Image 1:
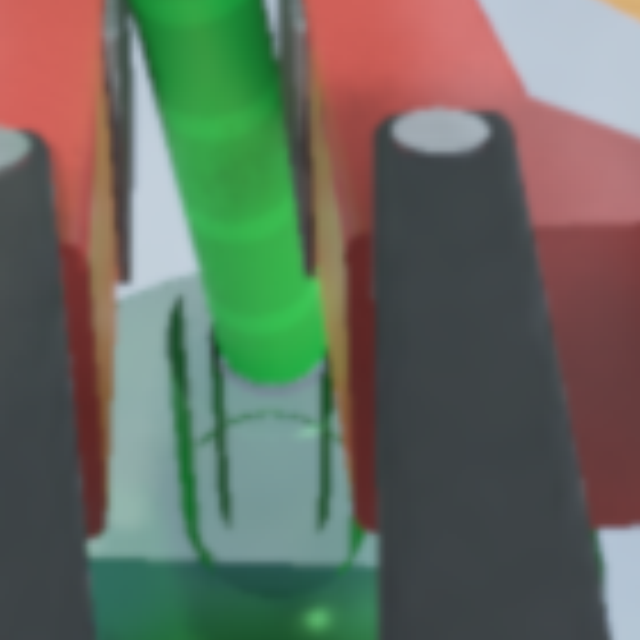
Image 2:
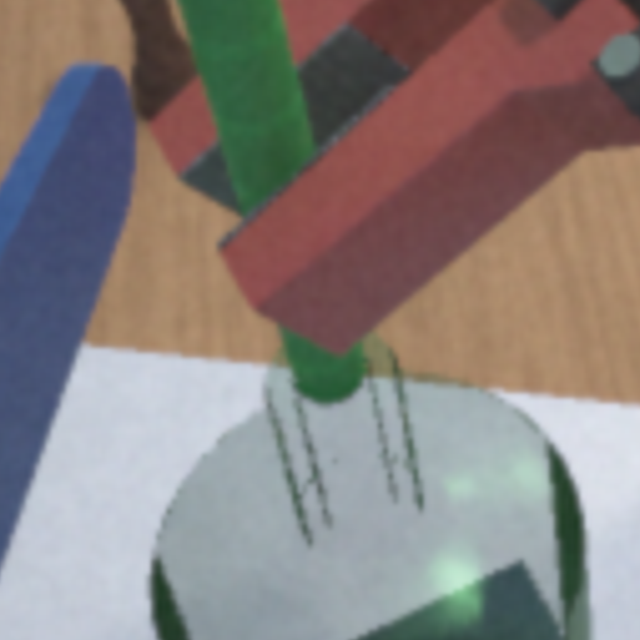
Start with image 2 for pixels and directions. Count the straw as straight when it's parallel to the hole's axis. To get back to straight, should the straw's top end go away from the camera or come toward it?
Away

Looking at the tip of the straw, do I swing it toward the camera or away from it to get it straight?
Toward
